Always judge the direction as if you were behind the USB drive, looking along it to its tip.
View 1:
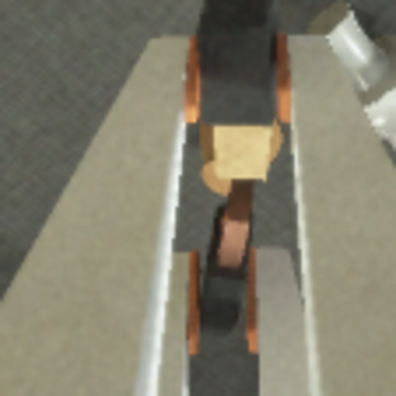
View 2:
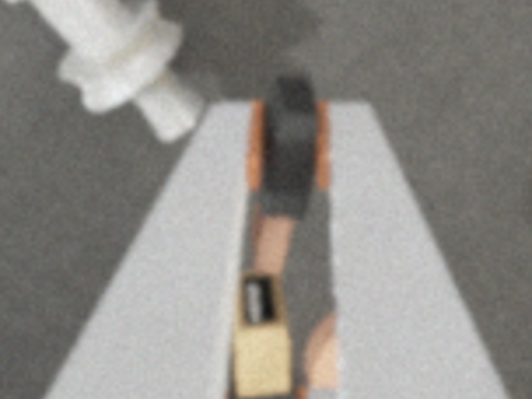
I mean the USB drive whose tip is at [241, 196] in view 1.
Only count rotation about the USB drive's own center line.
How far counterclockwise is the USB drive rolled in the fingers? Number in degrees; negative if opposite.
7
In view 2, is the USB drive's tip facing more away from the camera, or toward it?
Away
